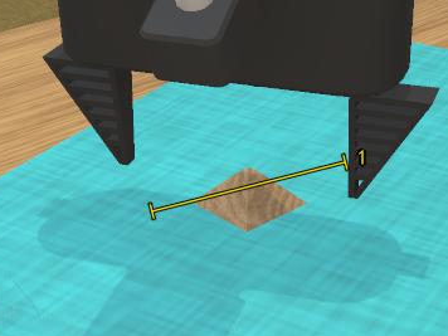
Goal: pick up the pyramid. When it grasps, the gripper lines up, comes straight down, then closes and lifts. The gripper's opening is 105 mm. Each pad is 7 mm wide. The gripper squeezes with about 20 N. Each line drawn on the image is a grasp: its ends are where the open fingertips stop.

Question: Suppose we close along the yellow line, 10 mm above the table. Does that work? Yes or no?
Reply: No
